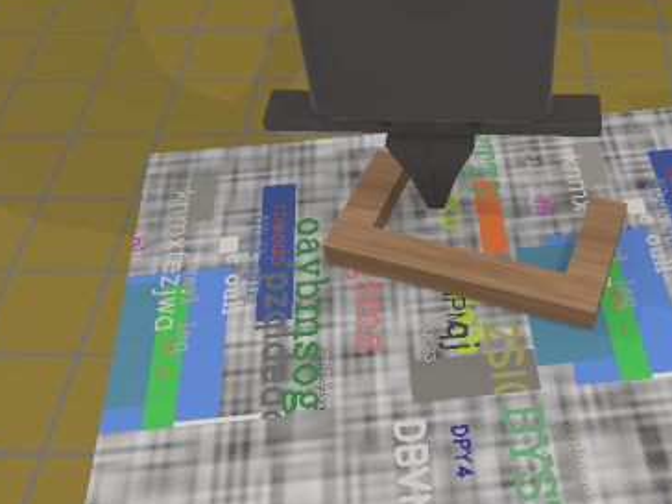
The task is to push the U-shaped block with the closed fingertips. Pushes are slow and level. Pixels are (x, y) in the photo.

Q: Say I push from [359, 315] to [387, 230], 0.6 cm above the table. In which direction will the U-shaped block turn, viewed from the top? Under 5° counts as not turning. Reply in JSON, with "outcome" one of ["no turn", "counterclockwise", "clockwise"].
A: {"outcome": "clockwise"}
